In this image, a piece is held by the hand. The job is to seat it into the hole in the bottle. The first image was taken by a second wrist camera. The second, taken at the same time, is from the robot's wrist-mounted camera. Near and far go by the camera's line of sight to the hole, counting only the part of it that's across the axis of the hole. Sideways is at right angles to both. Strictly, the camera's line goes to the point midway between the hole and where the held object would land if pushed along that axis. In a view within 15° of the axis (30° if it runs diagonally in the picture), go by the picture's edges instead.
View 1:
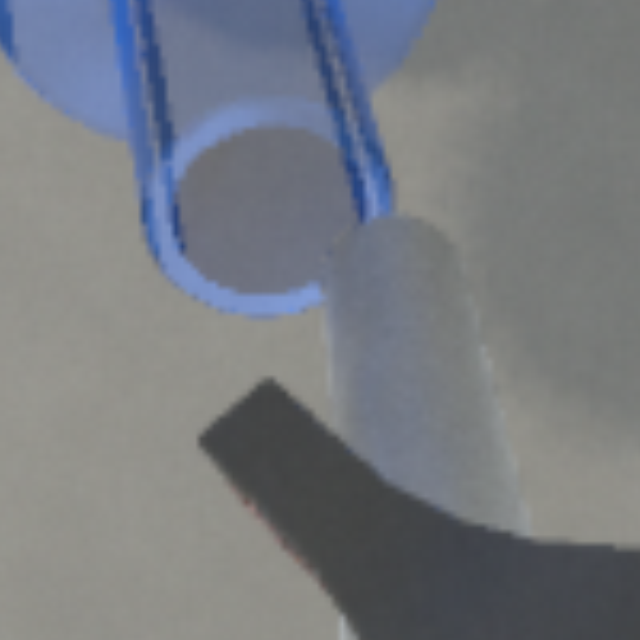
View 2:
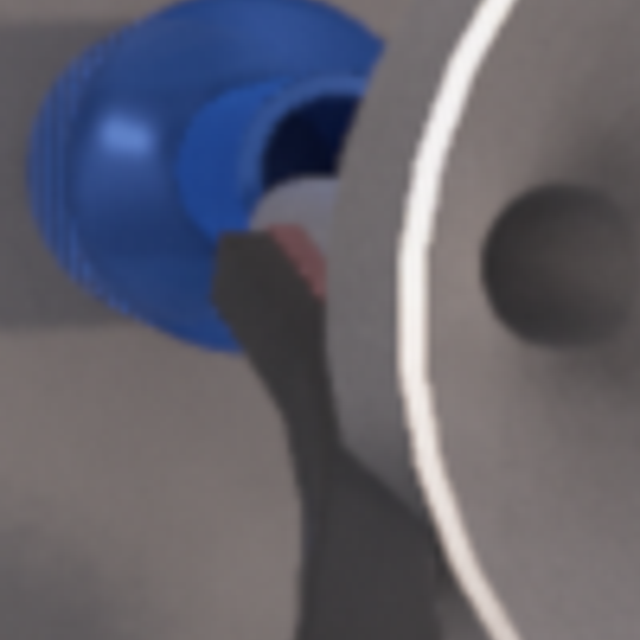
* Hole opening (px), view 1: (269, 212)
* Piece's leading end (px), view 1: (392, 279)
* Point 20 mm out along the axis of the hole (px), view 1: (302, 372)
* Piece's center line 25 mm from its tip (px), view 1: (422, 469)
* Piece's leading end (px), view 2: (305, 238)
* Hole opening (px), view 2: (338, 170)
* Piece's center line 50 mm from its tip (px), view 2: (563, 266)
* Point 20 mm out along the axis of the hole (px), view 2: (393, 170)
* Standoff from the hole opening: 9.1 mm
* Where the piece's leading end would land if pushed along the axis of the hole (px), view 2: (284, 235)
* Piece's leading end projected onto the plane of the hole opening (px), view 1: (374, 210)
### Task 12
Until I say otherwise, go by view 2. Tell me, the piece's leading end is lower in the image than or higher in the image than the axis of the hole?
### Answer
Lower
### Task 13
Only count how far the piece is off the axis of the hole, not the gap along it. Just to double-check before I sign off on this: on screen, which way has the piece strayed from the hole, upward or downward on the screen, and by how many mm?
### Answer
Downward, 5.9 mm
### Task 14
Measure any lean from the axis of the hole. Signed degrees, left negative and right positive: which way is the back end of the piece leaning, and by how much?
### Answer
+7.0°
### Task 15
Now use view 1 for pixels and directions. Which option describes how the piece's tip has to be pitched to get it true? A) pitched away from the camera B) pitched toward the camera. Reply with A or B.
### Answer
B
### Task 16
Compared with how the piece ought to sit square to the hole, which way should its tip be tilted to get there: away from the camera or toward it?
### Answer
Toward it
